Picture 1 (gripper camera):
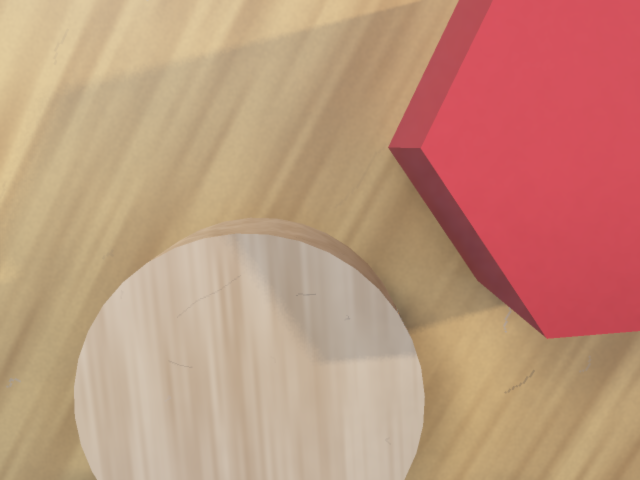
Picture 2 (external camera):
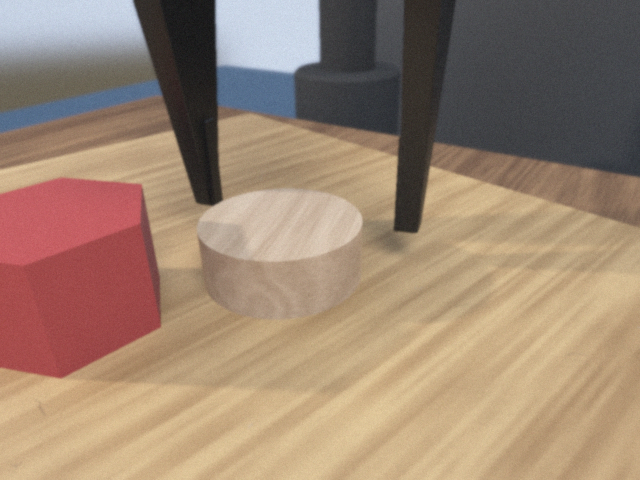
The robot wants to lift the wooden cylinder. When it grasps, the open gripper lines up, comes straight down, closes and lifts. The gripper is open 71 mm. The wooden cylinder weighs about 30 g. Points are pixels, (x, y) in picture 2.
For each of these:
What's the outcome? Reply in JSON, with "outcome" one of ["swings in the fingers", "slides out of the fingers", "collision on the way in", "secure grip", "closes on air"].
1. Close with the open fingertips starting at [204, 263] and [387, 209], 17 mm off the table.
{"outcome": "secure grip"}
